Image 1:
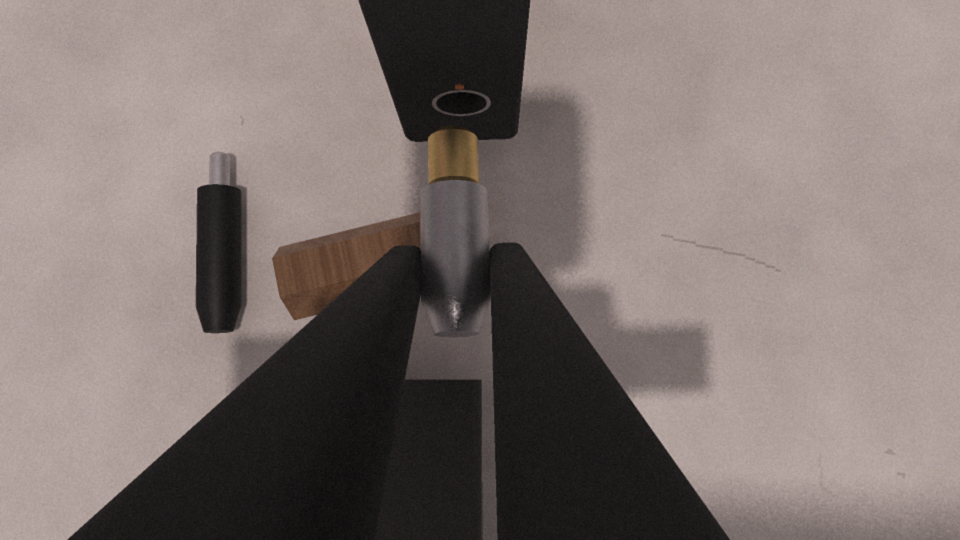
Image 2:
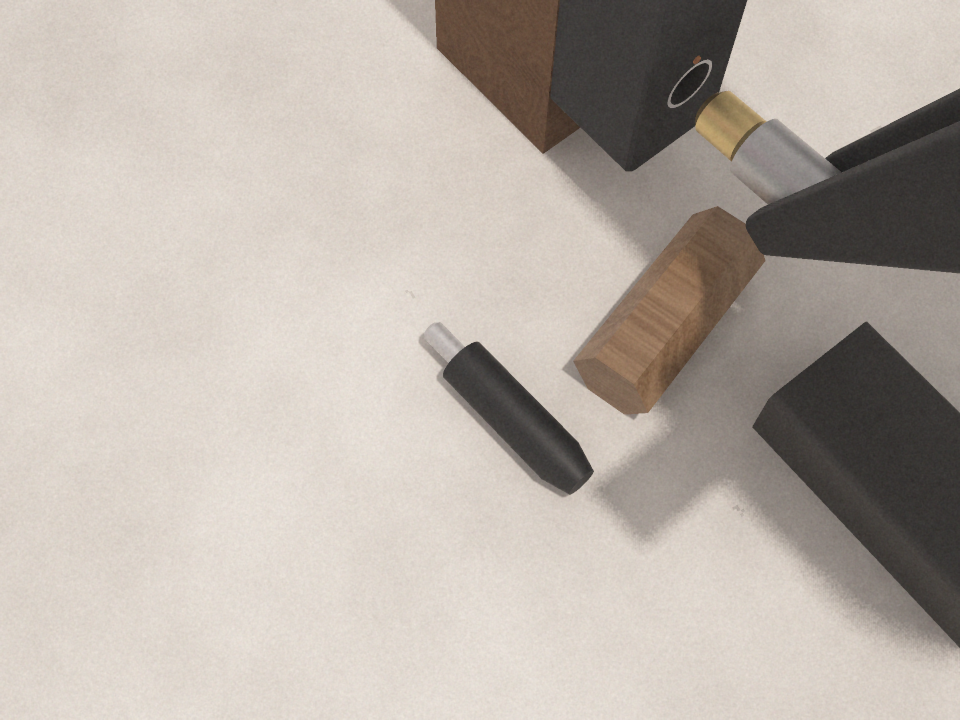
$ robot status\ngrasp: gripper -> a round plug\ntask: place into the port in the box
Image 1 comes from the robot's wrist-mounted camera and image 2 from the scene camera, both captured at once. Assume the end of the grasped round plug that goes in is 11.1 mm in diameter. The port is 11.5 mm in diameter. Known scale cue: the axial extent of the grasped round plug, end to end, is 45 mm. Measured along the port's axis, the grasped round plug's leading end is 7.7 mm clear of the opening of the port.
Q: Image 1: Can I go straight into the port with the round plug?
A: Not yet. Swing the round plug's rear end 3° away from the camera, pivoting on its tip. Move the round plug 0.21 cm right and 0.13 cm away from the camera. Then slide it straight in.
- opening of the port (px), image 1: [461, 103]
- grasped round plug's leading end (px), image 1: [452, 133]
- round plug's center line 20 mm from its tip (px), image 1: [454, 218]
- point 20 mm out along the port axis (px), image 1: [463, 187]
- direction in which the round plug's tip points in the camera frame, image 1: [-0.03, -0.97, 0.23]
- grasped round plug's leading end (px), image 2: [708, 107]
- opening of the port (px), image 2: [689, 84]
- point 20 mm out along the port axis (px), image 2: [753, 142]
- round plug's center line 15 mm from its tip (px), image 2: [758, 149]
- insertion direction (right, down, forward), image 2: [-0.64, -0.70, 0.31]
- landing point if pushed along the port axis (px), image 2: [684, 84]
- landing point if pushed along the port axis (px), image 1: [452, 100]
